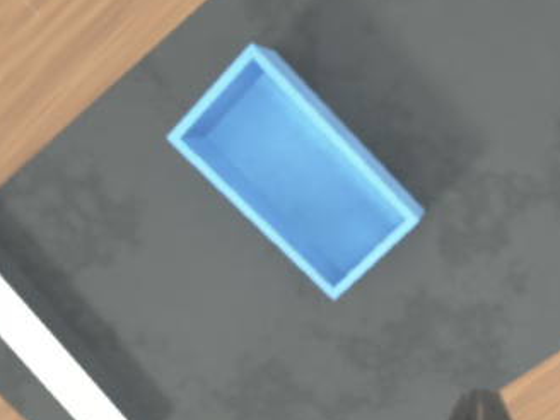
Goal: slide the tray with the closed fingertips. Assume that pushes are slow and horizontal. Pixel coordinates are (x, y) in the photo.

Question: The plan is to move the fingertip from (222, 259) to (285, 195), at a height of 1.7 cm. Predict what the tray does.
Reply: It slides along with almost no turn.
